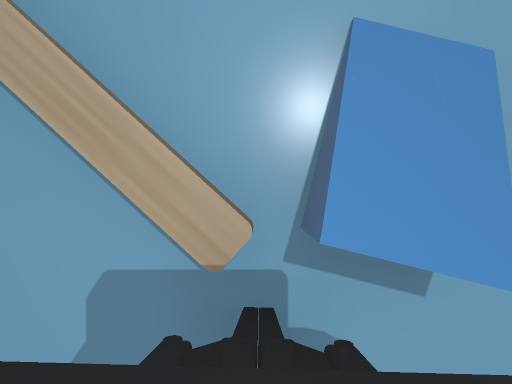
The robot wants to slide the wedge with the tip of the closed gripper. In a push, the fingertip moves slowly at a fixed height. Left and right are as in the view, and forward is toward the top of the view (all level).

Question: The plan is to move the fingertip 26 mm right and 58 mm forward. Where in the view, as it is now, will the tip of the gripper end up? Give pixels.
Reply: [334, 163]

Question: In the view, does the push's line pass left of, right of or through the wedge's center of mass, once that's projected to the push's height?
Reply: Left of it

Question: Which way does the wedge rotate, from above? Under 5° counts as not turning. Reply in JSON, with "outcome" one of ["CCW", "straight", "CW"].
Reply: {"outcome": "CW"}
